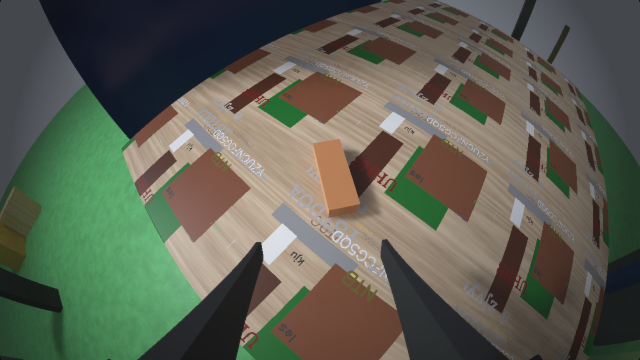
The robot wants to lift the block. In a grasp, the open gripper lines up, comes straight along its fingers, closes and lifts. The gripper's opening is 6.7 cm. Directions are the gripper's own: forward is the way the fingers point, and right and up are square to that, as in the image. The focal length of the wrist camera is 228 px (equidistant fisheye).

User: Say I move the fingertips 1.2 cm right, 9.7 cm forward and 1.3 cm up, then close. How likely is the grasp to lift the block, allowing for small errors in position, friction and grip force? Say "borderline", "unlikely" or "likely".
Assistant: unlikely
